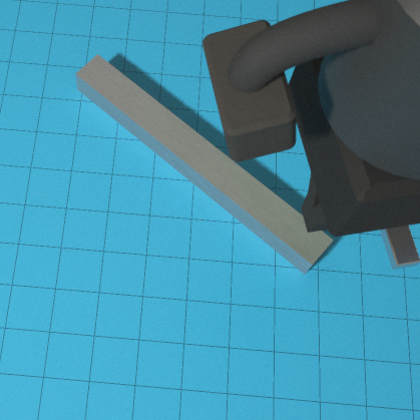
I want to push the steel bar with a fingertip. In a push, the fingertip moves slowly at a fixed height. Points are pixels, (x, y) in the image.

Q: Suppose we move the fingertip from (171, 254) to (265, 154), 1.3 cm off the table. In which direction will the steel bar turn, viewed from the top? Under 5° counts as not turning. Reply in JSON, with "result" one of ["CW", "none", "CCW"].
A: {"result": "CCW"}
